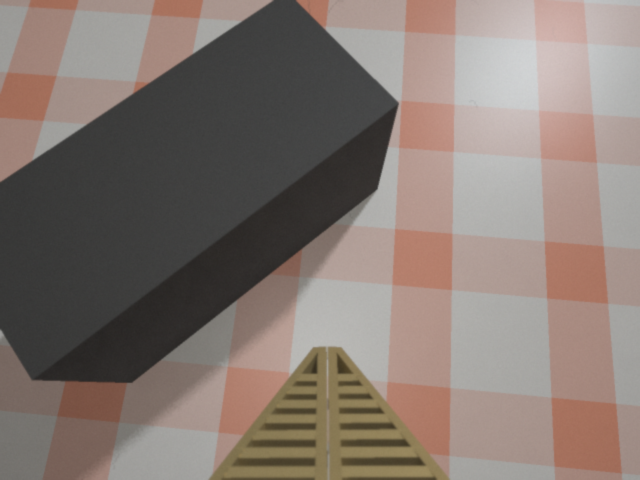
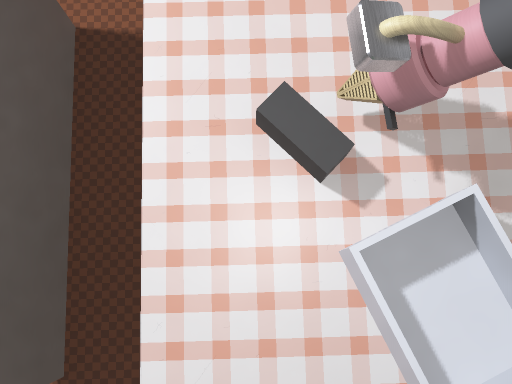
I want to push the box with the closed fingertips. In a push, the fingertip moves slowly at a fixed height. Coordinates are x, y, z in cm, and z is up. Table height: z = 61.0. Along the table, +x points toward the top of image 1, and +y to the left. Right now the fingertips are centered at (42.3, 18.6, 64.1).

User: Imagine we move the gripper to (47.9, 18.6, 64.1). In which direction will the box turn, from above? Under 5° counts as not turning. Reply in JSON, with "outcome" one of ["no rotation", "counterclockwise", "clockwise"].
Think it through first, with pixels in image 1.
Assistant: The push goes from (327, 373) to (324, 149).
In image 1, it goes mostly up.
The center of mass is at (202, 203). Projected to the push's height, it's at (196, 194).
The push's line passes right of the center of mass.
Pushing up, right of the center of mass, turns it counterclockwise.
Answer: {"outcome": "counterclockwise"}

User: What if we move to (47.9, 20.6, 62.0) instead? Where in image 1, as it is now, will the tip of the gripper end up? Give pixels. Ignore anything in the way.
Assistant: (257, 179)

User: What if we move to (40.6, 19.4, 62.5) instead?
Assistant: (291, 446)

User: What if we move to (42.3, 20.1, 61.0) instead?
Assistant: (274, 377)
